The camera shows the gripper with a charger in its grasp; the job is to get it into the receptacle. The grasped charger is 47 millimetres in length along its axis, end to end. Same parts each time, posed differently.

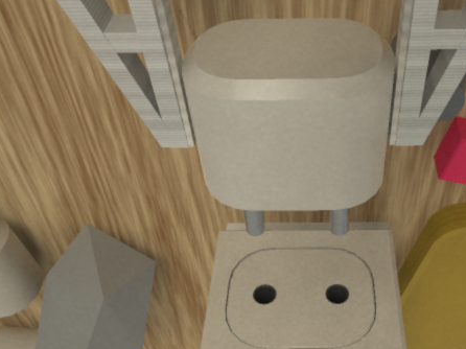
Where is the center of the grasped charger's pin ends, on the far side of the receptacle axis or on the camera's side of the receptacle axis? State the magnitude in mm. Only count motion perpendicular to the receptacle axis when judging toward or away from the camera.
0.0 mm

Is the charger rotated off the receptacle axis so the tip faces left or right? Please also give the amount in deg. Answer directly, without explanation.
0°

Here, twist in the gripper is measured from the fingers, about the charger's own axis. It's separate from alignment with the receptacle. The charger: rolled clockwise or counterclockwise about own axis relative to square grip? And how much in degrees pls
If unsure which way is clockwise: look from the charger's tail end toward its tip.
0°

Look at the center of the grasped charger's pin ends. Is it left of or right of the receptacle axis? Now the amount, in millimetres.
0.0 mm

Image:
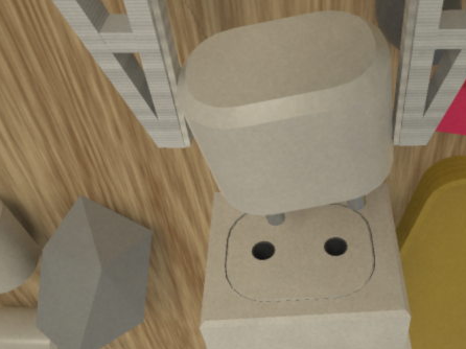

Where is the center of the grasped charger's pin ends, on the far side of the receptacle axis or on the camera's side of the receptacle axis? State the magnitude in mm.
3.7 mm to the camera's side

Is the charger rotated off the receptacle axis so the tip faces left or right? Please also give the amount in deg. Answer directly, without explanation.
6° right

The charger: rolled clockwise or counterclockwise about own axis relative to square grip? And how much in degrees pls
8° counterclockwise

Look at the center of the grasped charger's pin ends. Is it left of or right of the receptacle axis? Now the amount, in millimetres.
4.8 mm right

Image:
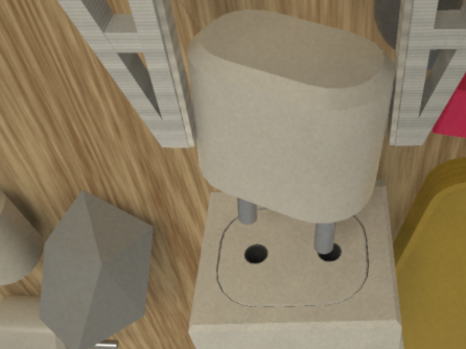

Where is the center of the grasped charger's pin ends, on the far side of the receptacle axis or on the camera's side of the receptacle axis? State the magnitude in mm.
6.5 mm to the camera's side

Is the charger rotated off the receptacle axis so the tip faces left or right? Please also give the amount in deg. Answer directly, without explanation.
7° left

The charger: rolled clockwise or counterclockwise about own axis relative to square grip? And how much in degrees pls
24° clockwise

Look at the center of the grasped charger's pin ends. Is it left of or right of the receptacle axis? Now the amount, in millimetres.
1.2 mm left

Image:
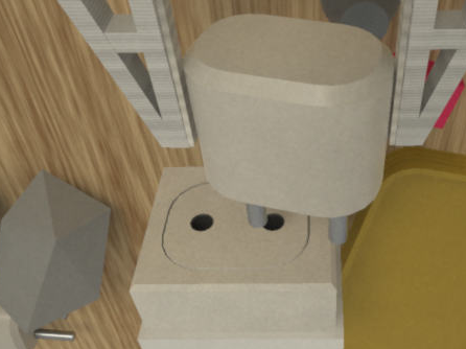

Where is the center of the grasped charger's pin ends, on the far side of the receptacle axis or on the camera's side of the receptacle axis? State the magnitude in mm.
17.9 mm to the camera's side

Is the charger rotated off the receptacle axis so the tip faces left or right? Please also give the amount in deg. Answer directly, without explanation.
0°

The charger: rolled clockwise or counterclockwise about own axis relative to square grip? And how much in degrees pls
15° clockwise

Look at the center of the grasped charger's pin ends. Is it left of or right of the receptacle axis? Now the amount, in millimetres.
14.4 mm right

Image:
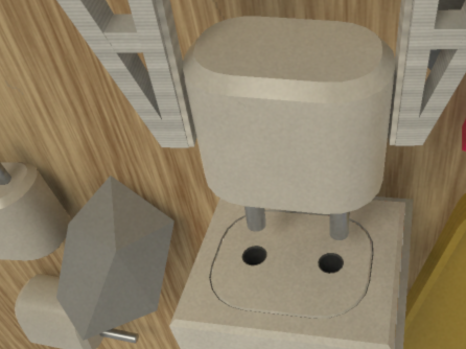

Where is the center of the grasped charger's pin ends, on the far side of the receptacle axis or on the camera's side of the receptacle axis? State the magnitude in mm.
0.7 mm to the camera's side

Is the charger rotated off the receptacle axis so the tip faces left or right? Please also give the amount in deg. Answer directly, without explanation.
3° left

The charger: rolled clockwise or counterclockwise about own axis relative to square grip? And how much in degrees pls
8° clockwise

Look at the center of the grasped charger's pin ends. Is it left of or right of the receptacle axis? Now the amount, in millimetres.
2.3 mm right

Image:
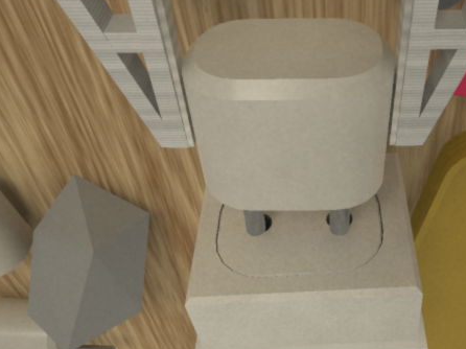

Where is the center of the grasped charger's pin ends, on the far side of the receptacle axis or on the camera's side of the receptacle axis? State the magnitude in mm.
4.2 mm to the camera's side

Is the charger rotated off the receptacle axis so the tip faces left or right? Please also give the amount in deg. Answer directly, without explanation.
3° left

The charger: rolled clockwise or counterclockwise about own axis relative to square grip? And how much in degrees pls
0°

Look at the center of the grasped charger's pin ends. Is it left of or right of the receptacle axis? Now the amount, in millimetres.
0.6 mm left

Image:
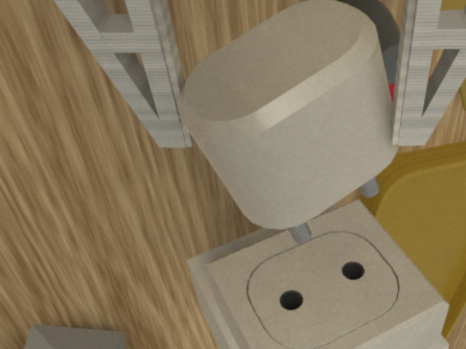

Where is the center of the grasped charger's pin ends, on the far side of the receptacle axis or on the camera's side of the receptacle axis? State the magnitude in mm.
0.4 mm to the far side

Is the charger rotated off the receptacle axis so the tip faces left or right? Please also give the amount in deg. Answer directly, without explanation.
14° right

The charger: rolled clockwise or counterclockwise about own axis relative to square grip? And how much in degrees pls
31° counterclockwise

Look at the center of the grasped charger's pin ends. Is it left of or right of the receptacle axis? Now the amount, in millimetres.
3.3 mm right

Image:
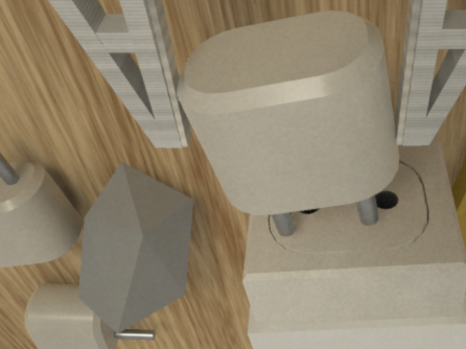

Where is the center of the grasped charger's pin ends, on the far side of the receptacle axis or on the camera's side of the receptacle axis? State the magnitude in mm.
10.4 mm to the camera's side

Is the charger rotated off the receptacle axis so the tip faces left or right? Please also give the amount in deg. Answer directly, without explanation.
7° right

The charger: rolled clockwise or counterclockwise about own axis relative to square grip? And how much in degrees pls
0°

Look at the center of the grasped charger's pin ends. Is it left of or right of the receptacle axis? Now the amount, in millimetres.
4.9 mm left
